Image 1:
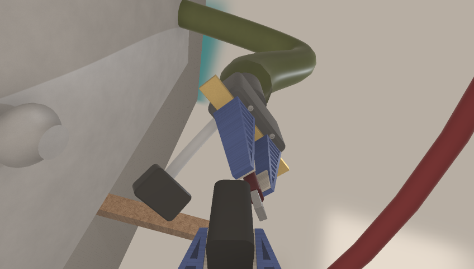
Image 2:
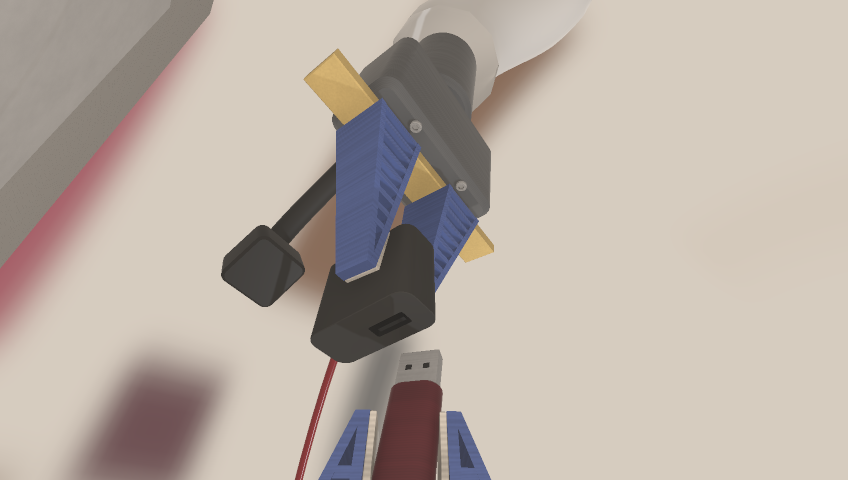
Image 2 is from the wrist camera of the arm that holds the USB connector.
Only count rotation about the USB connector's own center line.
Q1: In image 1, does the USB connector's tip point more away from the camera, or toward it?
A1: toward
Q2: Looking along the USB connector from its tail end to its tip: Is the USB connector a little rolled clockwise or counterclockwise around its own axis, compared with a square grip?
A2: counterclockwise
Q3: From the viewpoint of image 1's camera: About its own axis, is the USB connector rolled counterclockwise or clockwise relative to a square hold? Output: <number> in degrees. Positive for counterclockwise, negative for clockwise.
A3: -18
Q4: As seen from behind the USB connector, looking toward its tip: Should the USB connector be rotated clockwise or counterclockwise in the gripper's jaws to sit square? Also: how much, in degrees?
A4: clockwise, 18°
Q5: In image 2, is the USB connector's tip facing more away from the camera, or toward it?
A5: away
